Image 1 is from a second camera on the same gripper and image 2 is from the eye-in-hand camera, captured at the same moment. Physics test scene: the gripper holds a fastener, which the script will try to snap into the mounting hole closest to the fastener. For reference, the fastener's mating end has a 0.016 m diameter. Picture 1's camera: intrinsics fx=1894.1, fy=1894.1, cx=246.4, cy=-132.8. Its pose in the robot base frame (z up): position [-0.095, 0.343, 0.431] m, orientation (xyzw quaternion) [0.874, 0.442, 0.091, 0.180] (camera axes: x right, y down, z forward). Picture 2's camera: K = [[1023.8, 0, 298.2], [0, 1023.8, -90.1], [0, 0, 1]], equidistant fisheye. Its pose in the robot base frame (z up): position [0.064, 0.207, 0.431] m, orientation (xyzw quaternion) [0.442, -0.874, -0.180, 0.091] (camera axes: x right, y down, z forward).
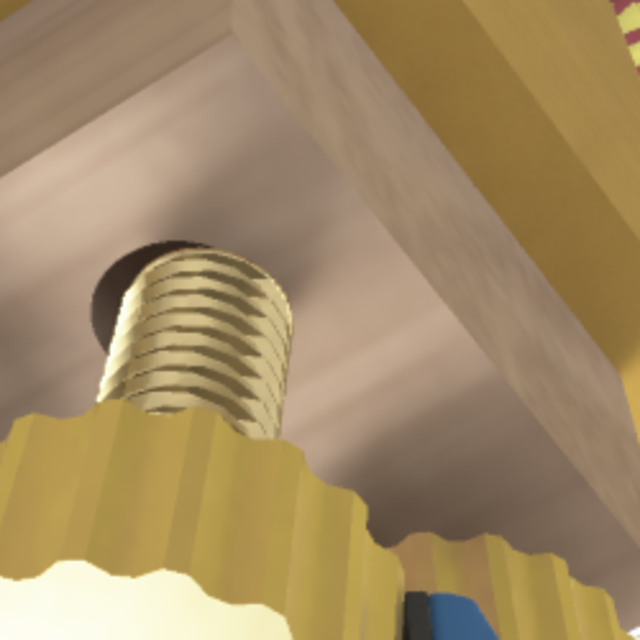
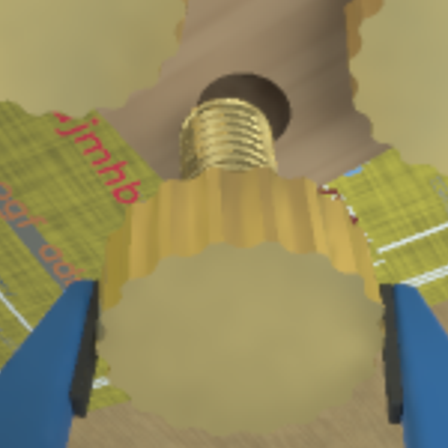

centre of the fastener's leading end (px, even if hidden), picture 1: (208, 314)
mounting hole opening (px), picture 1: (177, 314)
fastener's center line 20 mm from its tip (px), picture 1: (179, 466)
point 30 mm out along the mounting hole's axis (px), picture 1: (165, 547)
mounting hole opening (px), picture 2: (243, 112)
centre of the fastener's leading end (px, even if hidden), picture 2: (225, 133)
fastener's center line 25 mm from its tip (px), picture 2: (232, 227)
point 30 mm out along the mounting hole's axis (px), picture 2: (234, 226)
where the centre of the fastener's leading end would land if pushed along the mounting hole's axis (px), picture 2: (226, 123)
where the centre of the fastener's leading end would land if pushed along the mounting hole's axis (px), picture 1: (209, 293)
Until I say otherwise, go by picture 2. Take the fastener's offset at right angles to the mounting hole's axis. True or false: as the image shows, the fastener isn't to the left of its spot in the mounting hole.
False
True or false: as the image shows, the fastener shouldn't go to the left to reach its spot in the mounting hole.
True
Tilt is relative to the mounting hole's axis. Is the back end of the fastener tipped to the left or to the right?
right
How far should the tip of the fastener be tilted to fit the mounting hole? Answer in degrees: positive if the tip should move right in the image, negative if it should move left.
+5.7°
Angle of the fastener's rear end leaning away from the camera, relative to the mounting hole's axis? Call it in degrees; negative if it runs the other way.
-1.5
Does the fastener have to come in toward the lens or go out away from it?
in
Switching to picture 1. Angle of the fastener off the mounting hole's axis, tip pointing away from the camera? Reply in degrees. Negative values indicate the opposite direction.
-1.1
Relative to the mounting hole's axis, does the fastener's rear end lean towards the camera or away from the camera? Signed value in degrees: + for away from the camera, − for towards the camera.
+1.1
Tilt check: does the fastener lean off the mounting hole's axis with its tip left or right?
right
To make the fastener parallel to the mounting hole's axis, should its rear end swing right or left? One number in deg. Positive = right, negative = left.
+5.8
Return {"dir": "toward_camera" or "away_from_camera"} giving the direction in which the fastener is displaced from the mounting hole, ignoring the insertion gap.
{"dir": "toward_camera"}
